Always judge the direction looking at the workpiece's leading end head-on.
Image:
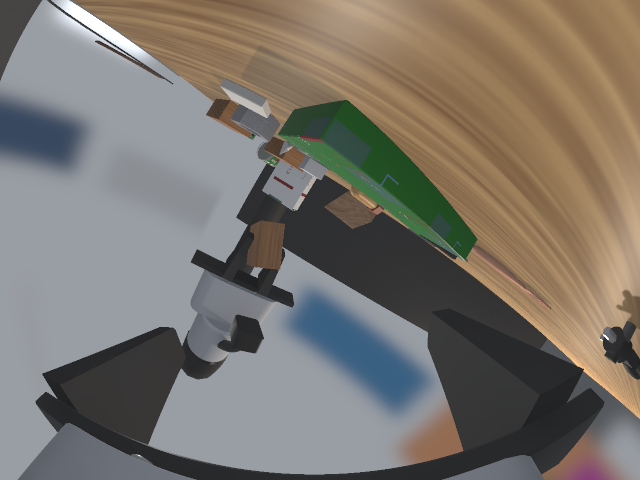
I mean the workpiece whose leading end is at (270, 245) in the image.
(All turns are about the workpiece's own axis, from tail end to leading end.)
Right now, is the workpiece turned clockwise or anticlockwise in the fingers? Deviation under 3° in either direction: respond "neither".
Anticlockwise
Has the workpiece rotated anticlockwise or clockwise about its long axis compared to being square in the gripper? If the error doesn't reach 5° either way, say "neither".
Anticlockwise
